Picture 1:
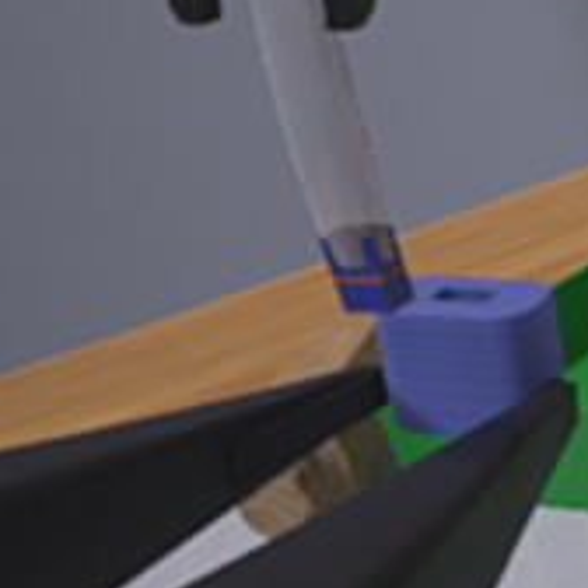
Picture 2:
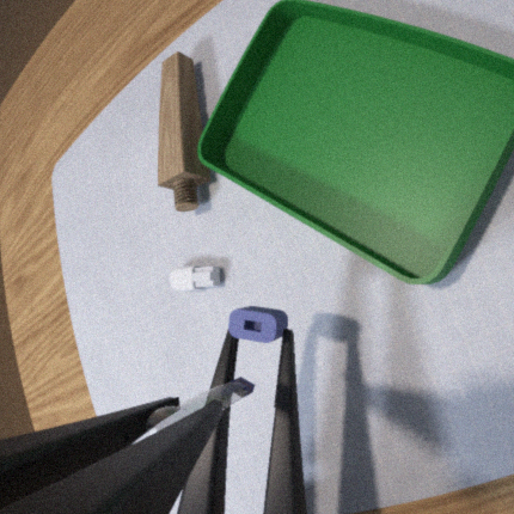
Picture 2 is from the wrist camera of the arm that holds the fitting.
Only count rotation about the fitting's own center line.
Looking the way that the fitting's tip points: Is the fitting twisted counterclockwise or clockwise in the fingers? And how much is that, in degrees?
Clockwise, 22.6°
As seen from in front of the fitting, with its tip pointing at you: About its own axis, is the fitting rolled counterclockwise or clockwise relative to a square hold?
Counterclockwise
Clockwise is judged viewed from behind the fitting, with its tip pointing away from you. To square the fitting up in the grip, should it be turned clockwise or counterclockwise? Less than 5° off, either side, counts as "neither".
Counterclockwise
